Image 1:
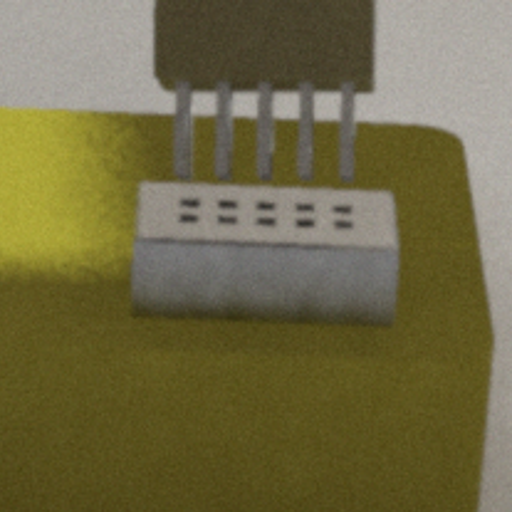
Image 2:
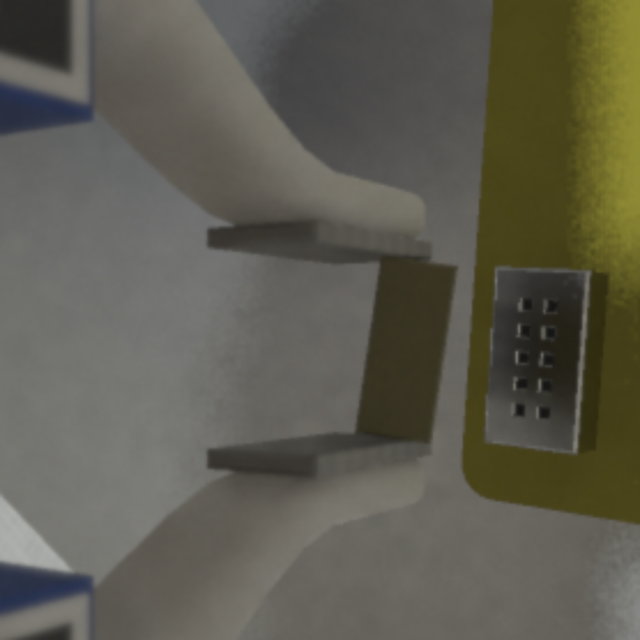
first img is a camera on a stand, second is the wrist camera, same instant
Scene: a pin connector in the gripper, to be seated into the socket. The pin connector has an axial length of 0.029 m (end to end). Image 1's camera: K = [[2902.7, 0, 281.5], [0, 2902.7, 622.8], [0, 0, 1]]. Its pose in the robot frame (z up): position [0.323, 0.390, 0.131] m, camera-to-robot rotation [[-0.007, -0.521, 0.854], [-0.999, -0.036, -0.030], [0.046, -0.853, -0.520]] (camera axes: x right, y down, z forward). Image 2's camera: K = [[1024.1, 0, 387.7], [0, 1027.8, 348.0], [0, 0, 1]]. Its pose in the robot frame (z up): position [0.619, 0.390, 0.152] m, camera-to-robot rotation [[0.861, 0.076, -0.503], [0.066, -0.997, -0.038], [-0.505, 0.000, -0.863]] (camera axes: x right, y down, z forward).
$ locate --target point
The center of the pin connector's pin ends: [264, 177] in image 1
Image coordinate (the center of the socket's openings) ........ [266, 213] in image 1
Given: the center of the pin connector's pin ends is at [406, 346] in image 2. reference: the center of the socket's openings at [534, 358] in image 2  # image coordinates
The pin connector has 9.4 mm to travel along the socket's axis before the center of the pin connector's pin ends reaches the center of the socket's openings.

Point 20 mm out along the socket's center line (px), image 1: [276, 2]
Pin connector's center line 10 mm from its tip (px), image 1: [266, 59]
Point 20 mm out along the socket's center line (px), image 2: [468, 360]
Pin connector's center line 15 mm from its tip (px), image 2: [406, 347]
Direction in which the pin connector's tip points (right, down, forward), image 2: [0.02, -0.01, 1.00]
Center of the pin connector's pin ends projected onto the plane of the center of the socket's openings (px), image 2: [439, 346]
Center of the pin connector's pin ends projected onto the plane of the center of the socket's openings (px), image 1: [259, 278]
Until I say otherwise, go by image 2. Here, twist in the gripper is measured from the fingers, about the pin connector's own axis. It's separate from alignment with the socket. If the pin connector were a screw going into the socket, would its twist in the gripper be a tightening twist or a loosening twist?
It would be a tightening twist of 9 degrees.
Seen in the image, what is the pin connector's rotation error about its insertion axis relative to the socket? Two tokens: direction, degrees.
clockwise 4
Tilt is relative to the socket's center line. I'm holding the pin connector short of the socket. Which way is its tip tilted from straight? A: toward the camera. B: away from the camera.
B
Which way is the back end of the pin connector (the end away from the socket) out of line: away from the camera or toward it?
Toward it
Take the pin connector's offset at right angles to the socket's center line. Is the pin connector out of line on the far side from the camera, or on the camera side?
On the far side from the camera, 14.1 mm.
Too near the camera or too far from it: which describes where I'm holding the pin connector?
Too far from it.
